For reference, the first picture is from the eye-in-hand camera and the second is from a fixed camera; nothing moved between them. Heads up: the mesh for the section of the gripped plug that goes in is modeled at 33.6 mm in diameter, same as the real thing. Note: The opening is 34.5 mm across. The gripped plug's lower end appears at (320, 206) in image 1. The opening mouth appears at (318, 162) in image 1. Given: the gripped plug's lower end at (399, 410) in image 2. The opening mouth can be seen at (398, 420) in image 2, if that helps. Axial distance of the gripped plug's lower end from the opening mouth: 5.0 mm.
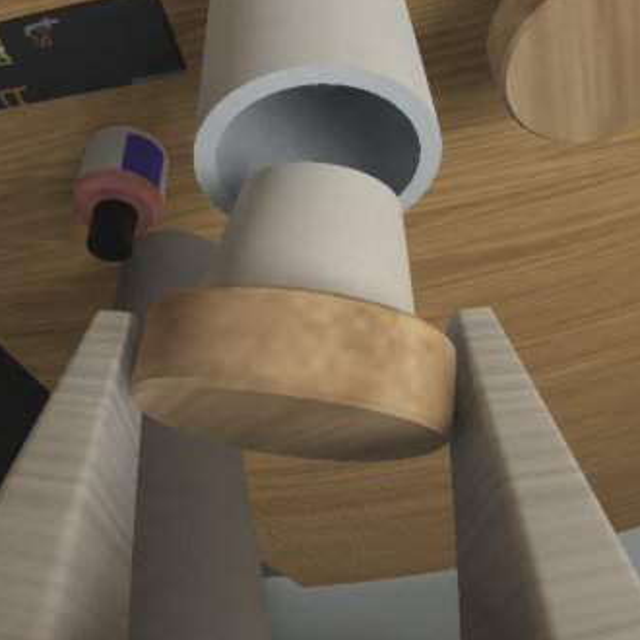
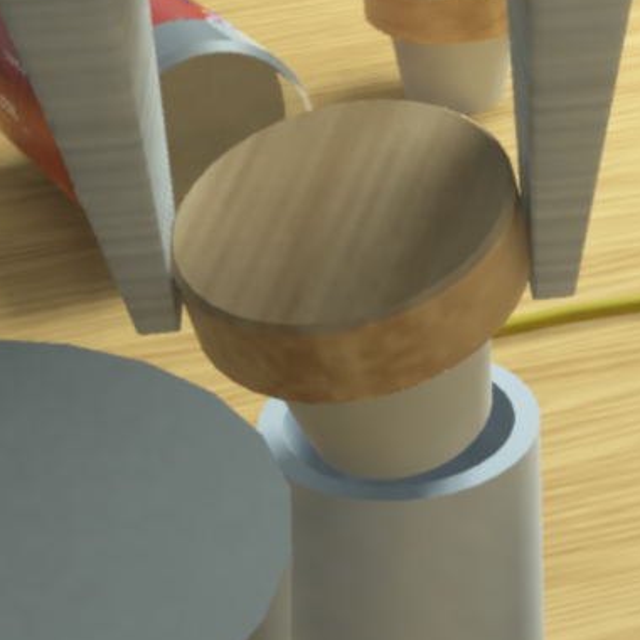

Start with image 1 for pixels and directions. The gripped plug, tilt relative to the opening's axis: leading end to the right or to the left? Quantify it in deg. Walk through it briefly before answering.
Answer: Leading end at (320, 206)
30 mm back along its center line: (295, 377)
If it were straight, that would be at (331, 363)
The difference has a component of 37.4 px to the left
At about 6.94 px/mm, that's 37.4 / 6.94 = 5.4 mm
Its back end leans asin(5.4 / 30) = 10° that way, so its leading end points to the right
Answer: 10° right
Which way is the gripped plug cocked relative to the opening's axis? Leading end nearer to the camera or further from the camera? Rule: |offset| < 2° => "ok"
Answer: Nearer
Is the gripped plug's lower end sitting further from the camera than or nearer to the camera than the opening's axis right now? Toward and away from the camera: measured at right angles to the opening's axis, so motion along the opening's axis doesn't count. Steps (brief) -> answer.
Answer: Image 1: leading end at (320, 206), opening at (318, 162)
Image 2: leading end at (399, 410), opening at (398, 420)
Let g be the gap along the axis, d the offset away from image 1's camera, and s the offset to the right in image 1
s ≈ -0.2 mm
In image 1 it looks 7.3 mm out along the axis: 0.72 g + 0.69 d = 7.3
In image 2 it looks 1.4 mm out along the axis: 0.84 g - 0.54 d + 0.04 s = 1.4
Solving: g = 5.1 mm, d = 5.3 mm
Answer: Further
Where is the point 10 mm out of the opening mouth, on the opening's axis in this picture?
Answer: (321, 208)
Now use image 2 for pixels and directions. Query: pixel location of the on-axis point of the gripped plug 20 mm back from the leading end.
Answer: (369, 309)
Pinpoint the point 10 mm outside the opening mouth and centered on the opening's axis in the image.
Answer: (394, 362)
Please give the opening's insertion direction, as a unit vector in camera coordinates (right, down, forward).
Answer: [0.04, 0.84, 0.55]
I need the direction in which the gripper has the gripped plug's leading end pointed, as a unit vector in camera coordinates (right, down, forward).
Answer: [0.19, 0.69, 0.70]
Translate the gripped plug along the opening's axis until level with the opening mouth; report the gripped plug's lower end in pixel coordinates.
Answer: (401, 439)
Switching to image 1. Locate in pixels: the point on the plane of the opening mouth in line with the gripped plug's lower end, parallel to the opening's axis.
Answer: (318, 184)
